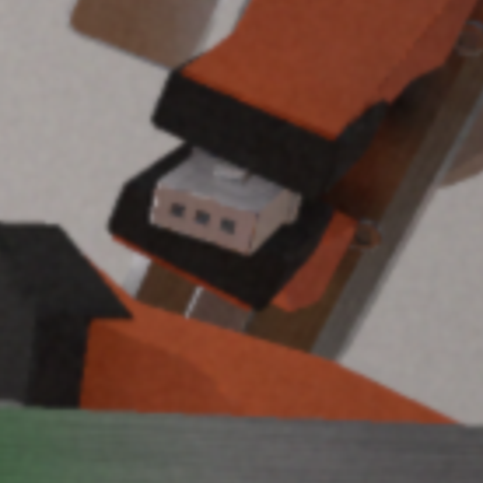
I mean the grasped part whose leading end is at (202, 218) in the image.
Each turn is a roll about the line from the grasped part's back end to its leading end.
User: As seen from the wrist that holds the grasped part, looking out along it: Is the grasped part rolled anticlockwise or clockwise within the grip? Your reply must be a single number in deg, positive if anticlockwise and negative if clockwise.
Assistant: -10.5
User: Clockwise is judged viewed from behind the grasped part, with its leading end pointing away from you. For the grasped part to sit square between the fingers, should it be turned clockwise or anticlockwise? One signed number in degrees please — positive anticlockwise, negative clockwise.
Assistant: +10.5
